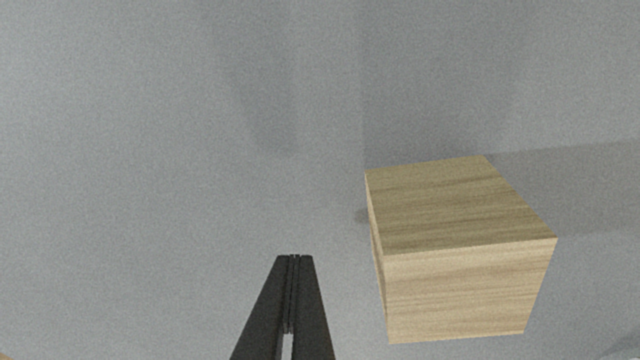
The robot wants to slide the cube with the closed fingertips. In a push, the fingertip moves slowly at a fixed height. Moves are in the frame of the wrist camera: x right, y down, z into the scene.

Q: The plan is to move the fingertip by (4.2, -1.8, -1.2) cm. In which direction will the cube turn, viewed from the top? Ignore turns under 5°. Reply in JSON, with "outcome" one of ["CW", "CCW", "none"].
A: {"outcome": "CW"}

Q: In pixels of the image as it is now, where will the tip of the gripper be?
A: (423, 214)

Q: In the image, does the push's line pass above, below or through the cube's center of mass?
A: Above it

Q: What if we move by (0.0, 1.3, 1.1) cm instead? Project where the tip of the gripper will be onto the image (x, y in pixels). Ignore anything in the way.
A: (297, 285)

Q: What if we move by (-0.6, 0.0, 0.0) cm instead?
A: (279, 258)

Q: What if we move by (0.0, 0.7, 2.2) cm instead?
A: (299, 261)

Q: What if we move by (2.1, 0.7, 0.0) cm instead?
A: (353, 277)

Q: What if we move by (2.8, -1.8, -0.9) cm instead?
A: (378, 212)
